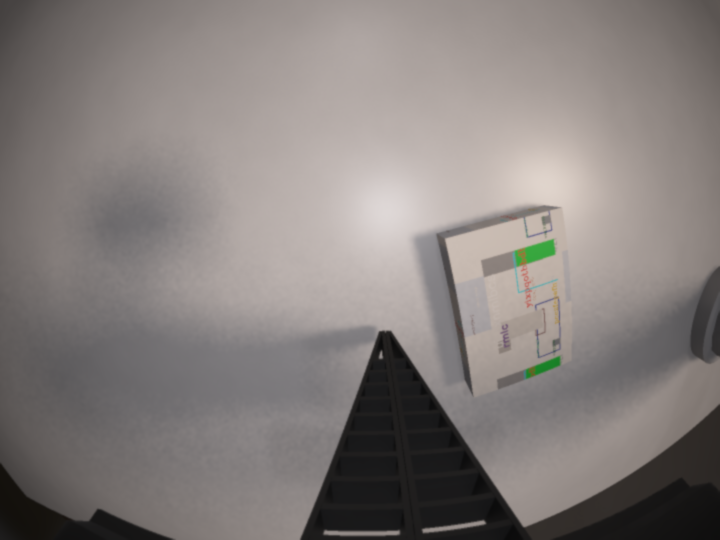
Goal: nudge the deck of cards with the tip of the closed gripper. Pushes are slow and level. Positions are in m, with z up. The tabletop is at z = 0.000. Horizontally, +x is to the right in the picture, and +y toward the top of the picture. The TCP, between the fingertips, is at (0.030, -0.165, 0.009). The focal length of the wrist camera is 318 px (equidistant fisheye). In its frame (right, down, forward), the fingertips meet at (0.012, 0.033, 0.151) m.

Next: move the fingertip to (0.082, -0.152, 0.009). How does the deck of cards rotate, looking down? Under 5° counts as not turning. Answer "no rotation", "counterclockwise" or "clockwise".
no rotation

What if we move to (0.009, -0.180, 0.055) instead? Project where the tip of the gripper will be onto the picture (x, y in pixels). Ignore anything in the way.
(334, 424)

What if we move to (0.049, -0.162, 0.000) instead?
(420, 324)
